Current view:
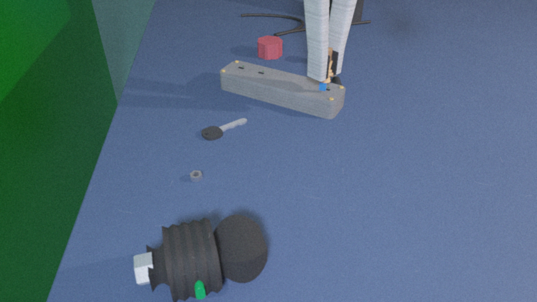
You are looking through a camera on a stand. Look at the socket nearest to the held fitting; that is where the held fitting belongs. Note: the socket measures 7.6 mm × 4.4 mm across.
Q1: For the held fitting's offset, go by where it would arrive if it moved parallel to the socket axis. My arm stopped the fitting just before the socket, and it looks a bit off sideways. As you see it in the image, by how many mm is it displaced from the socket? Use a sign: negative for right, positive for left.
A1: +4.6 mm
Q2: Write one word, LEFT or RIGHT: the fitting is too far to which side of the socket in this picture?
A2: LEFT
